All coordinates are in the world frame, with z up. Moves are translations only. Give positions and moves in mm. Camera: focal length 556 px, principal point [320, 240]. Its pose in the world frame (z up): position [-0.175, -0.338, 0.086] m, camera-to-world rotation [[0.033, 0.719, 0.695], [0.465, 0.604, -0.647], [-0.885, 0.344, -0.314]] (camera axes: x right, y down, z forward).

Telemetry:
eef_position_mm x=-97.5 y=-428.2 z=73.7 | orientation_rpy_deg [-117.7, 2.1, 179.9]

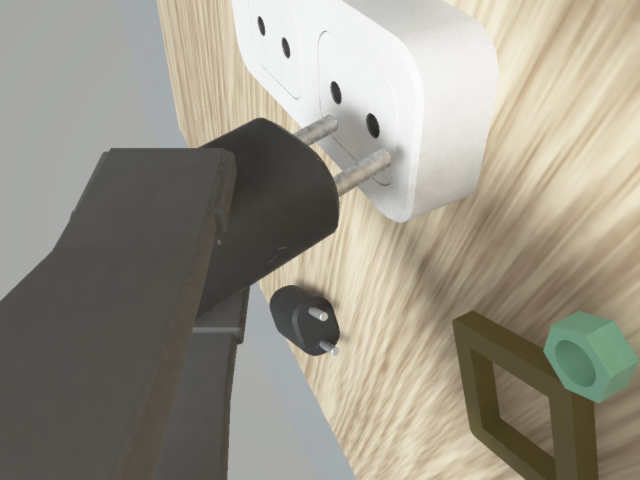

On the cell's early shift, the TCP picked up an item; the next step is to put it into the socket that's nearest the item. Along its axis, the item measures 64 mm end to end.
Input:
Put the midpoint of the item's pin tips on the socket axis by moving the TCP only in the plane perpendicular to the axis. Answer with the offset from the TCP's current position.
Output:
x=2.7 y=-16.1 z=0.0
